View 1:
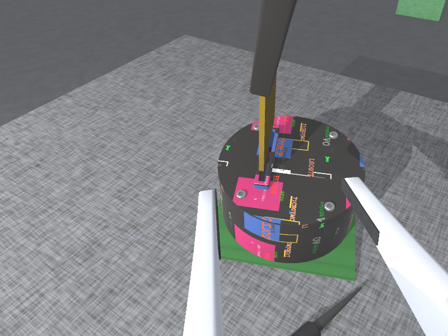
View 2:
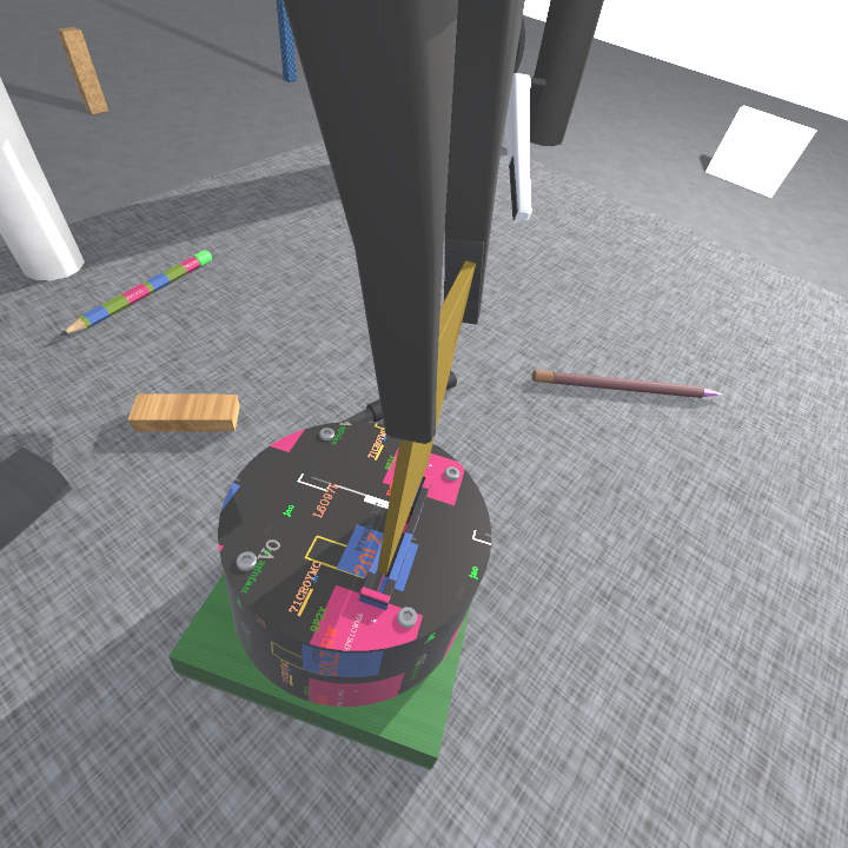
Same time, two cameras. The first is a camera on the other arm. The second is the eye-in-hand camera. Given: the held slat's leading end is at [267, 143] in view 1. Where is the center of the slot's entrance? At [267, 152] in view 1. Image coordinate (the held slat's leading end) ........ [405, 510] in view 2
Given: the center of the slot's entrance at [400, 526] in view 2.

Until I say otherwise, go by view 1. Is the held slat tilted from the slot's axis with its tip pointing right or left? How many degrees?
0°
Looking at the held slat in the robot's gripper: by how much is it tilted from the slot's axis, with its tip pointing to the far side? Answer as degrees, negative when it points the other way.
0
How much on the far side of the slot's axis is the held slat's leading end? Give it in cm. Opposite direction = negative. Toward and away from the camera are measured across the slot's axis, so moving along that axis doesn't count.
-0.02
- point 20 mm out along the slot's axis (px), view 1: [268, 133]
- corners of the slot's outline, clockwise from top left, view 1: [269, 127], [275, 127], [265, 181], [258, 180]
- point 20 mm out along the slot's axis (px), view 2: [407, 495]
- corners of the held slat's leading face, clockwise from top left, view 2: [420, 459], [428, 461], [386, 574], [376, 571]
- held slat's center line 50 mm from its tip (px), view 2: [426, 414]
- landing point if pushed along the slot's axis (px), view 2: [401, 526]
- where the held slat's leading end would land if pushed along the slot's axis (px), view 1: [266, 152]
